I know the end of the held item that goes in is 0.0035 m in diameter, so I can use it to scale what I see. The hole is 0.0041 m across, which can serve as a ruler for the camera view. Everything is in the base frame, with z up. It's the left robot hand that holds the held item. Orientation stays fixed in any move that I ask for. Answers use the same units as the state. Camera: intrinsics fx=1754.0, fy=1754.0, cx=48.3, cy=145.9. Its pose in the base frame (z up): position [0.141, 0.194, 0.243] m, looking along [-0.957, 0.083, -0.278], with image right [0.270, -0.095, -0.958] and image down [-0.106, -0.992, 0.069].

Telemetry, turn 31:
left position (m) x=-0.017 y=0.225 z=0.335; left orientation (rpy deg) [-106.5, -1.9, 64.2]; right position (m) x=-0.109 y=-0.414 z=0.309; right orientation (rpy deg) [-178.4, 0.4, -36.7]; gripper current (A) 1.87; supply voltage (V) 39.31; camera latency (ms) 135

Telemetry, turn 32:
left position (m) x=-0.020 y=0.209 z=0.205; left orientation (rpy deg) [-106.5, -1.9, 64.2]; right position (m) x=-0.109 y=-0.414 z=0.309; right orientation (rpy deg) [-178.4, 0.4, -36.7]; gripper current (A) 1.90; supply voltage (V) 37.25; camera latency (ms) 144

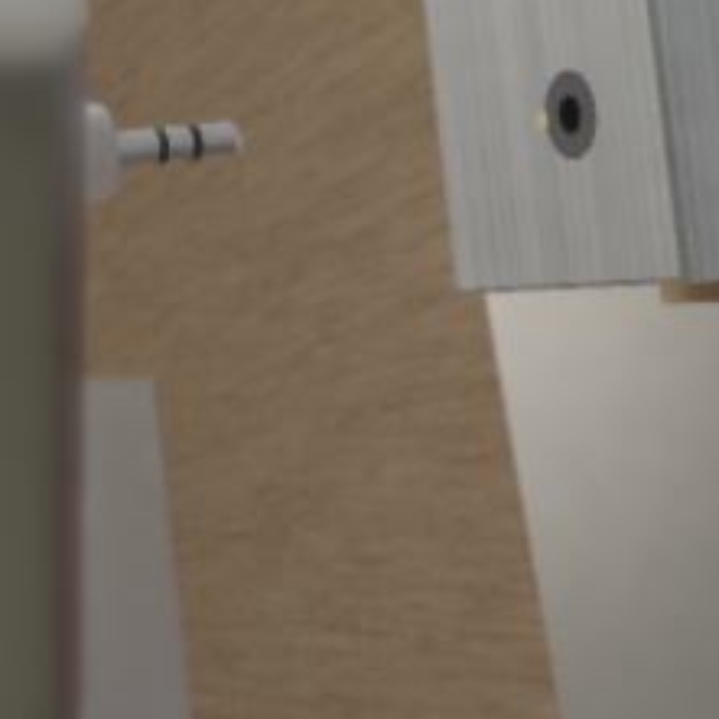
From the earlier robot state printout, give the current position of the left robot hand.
x=-0.020 y=0.209 z=0.205
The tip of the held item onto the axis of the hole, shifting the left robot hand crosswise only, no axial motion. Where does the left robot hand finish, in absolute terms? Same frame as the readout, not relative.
x=-0.020 y=0.209 z=0.205
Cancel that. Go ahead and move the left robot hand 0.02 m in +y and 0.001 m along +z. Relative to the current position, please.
x=0.000 y=0.020 z=0.001
